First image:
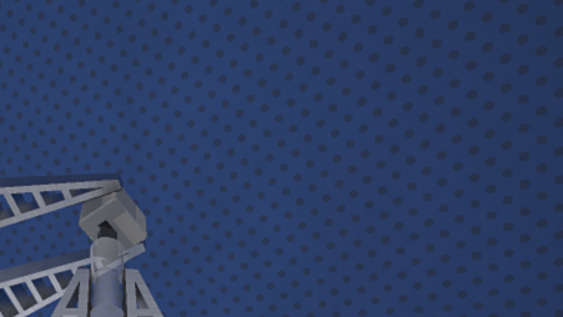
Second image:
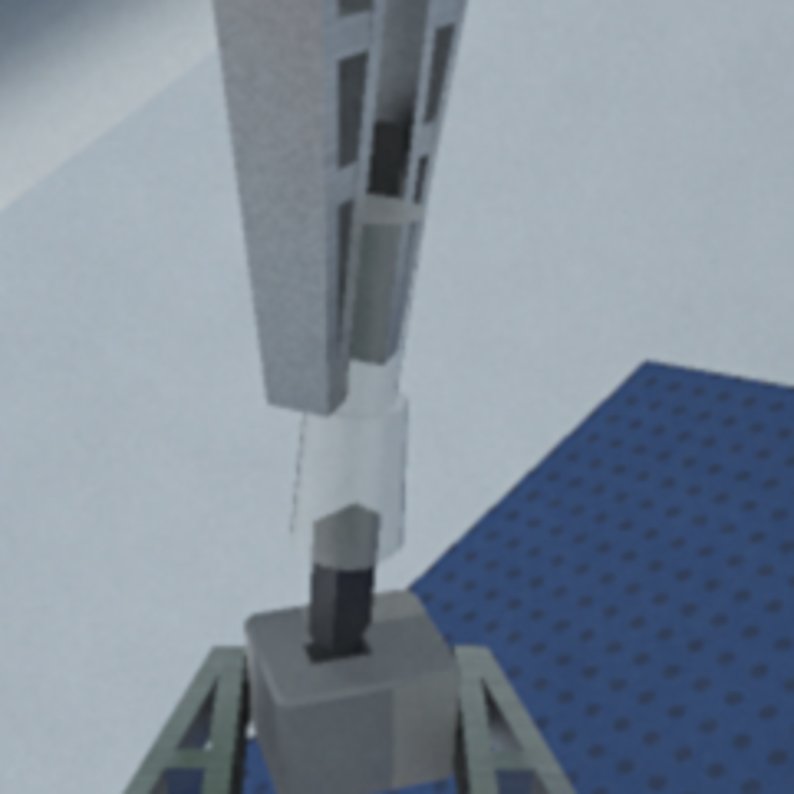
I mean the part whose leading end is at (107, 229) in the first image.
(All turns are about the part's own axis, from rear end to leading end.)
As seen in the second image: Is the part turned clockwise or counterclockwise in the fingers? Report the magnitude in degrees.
21 degrees clockwise
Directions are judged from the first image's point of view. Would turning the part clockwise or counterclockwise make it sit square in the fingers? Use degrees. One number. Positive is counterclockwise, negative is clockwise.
21
